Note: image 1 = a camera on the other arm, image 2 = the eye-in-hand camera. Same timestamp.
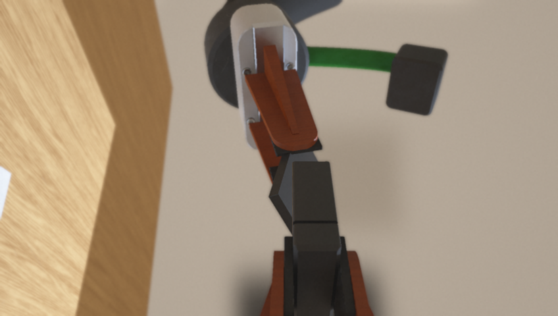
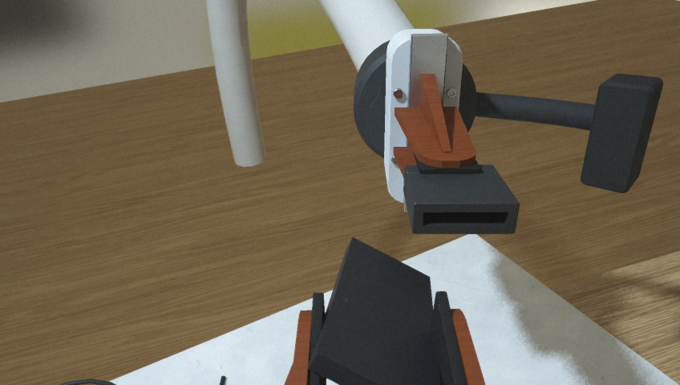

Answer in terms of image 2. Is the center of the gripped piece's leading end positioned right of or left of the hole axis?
Left
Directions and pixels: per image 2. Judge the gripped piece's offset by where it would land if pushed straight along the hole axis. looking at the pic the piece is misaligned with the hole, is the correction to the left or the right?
to the right
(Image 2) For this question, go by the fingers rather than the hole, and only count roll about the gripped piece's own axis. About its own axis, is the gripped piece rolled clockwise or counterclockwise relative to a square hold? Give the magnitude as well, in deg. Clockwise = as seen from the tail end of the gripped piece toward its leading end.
Clockwise, 27 deg
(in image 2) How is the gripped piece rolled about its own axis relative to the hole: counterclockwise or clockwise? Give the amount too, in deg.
Clockwise, 27 deg
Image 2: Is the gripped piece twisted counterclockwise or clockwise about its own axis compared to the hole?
Clockwise
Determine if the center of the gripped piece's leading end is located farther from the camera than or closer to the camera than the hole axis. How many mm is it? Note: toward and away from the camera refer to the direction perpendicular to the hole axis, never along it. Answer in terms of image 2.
Farther, 0.2 mm
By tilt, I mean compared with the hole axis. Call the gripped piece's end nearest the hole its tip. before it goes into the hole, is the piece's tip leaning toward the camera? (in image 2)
no
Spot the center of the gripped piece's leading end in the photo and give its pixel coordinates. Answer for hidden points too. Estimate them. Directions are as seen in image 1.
(287, 220)
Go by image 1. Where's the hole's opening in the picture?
(309, 199)
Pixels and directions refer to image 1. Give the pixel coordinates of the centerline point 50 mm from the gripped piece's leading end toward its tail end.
(304, 153)
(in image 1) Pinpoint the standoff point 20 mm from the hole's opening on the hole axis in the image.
(307, 160)
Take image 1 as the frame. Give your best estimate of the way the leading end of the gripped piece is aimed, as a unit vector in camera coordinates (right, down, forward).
[-0.19, 0.54, -0.82]
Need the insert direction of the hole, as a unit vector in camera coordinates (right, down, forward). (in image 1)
[-0.02, 0.63, -0.77]
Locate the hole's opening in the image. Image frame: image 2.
(465, 219)
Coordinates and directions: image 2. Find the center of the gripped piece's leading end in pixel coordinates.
(387, 262)
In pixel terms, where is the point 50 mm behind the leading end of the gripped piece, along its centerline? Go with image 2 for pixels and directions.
(377, 366)
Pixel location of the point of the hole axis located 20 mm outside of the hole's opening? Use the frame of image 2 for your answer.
(479, 253)
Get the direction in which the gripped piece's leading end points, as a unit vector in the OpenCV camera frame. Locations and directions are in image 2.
[0.14, -0.28, 0.95]
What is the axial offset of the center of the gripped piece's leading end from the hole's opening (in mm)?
13.7 mm
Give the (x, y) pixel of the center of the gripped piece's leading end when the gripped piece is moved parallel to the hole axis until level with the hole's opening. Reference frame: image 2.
(385, 238)
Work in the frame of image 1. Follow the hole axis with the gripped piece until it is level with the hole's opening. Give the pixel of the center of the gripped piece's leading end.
(287, 248)
